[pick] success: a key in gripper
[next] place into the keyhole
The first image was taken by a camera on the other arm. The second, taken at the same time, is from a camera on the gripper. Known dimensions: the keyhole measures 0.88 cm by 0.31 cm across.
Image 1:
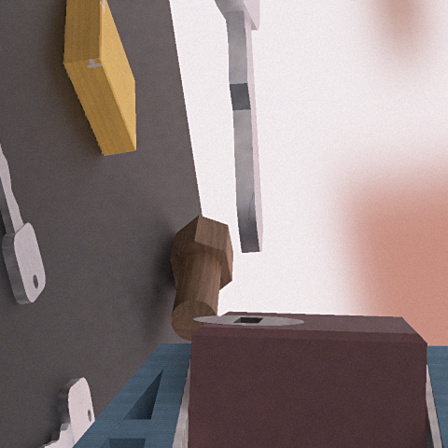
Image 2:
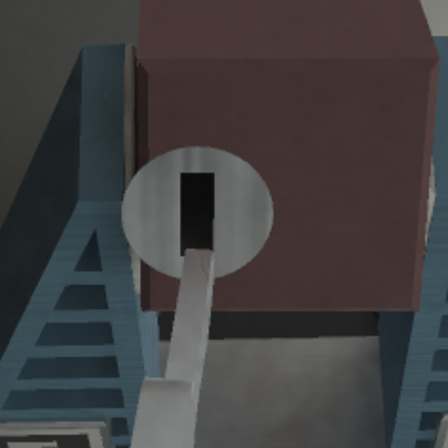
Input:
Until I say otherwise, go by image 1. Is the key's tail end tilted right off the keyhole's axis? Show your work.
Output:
Tip at (251, 252)
30 mm back along its center line: (237, 14)
If it were straight, that would be at (259, 15)
The difference has a component of 21.9 px left
At about 7.95 px/mm, that's 21.9 / 7.95 = 2.8 mm
Its tail end leans asin(2.8 / 30) = 5° that way, so its tip points right
=> no

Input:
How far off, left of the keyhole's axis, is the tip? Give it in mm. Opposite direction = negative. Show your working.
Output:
Tip at (251, 252), keyhole at (248, 320)
Gap along the axis ≈ 8.6 mm
Pushed straight in, it lands at (249, 321)
Its miss has a component of 0.9 px right
Scale that way ≈ 7.97 px/mm
Offset = 0.9 / 7.97 = 0.1 mm
=> -0.1

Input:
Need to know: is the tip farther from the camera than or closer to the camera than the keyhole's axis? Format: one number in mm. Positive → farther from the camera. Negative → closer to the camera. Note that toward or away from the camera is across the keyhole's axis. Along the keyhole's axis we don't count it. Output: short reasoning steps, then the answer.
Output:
Image 1: tip at (251, 252), keyhole at (248, 320)
Image 2: tip at (200, 270), keyhole at (197, 214)
Let g be the gap along the axis, d the offset away from image 1's camera, and s the offset to the right in image 1
s ≈ 0.1 mm
In image 1 it looks 8.5 mm out along the axis: 1.0 g + 0.09 d = 8.5
In image 2 it looks 4.9 mm out along the axis: 0.48 g - 0.88 d - 0.07 s = 4.9
Solving: g = 8.6 mm, d = -0.9 mm
=> -0.9
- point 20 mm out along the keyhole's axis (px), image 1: (254, 162)
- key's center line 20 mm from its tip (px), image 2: (181, 405)
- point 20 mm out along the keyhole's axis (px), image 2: (200, 331)
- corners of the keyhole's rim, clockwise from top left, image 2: (180, 172), (214, 172), (213, 255), (180, 255)
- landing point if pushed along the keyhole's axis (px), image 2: (199, 223)
